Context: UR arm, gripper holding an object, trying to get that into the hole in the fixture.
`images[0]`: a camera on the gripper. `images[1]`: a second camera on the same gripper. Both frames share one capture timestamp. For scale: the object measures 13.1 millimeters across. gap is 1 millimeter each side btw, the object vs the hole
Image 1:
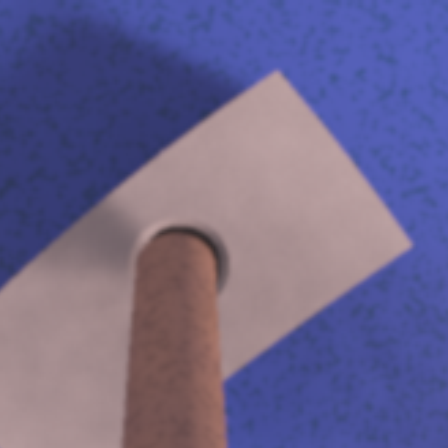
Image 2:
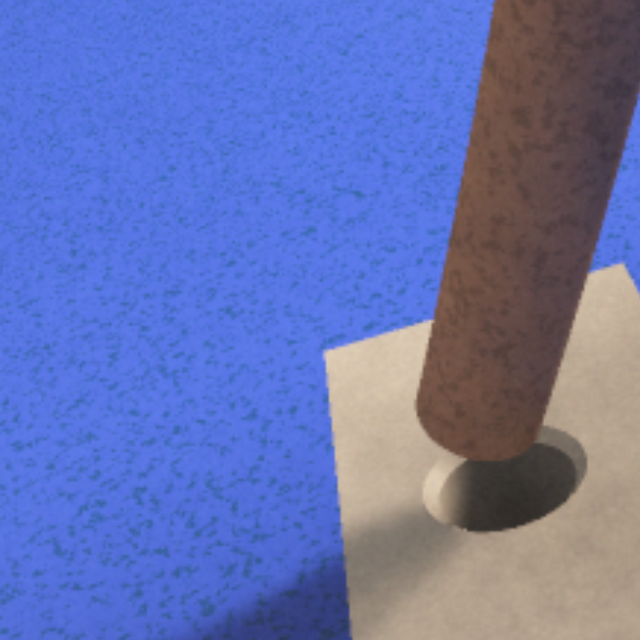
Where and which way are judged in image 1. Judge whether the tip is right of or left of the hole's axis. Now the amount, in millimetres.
left, 1 mm
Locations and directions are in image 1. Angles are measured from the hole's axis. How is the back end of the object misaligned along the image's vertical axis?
Tilted down
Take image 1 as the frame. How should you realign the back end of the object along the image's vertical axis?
Tilt it up
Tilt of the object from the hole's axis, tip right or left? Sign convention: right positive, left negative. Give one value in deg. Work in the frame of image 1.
-1
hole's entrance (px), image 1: [179, 265]
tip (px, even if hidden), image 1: [175, 264]
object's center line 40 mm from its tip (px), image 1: [174, 424]
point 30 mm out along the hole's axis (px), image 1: [176, 279]
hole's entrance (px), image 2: [504, 476]
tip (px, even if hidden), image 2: [477, 415]
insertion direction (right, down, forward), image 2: [0.36, 0.80, 0.48]
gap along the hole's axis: 8 mm
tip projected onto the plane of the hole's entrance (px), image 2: [496, 478]
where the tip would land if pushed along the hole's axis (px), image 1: [175, 262]
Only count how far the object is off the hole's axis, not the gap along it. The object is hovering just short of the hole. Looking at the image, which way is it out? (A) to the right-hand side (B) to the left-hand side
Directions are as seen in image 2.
B
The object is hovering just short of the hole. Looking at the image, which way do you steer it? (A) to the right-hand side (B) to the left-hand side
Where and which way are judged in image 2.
A
